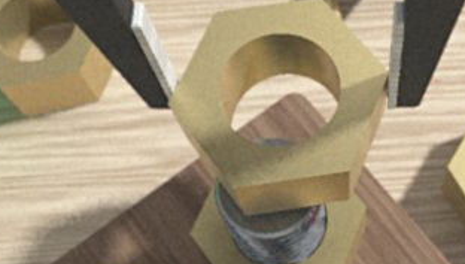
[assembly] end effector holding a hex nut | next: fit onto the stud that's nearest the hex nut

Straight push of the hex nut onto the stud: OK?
No. Move the hex nut 7.4 mm left and 11.4 mm to the near side. Then push it straight on.

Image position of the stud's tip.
[267, 185]

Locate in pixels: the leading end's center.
[287, 124]

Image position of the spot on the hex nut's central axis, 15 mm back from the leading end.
[281, 98]

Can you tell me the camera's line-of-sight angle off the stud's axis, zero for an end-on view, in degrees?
19 degrees

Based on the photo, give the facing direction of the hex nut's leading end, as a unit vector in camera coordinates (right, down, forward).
[0.01, 0.40, 0.92]

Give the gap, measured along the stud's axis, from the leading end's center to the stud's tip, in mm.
3.4 mm
